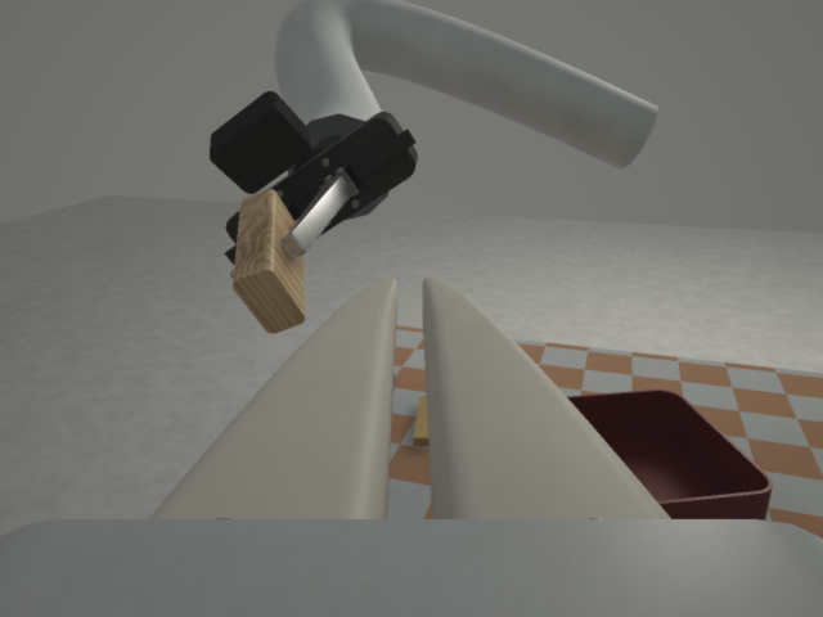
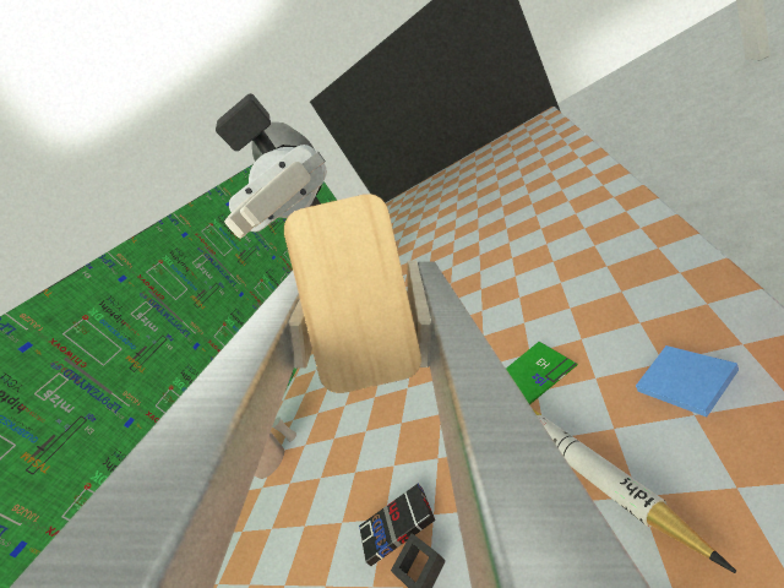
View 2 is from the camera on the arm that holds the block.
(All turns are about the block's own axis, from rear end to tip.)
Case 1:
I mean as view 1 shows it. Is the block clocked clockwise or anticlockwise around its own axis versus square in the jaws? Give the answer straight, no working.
clockwise
